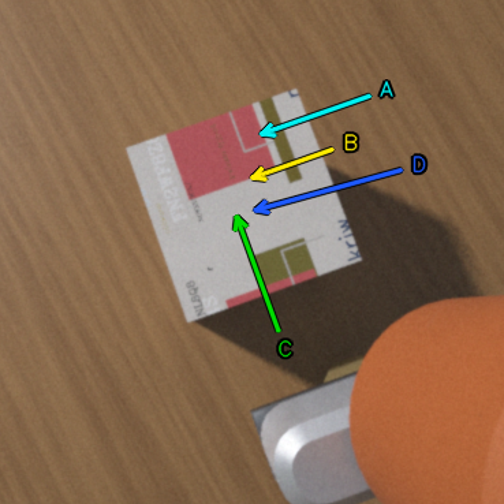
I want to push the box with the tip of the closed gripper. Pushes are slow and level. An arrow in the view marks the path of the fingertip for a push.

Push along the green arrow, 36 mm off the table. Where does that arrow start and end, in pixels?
From [278, 330] to [236, 217]

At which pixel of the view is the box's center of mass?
[238, 218]

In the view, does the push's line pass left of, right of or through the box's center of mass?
Through it

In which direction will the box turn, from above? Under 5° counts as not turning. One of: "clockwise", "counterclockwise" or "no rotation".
no rotation
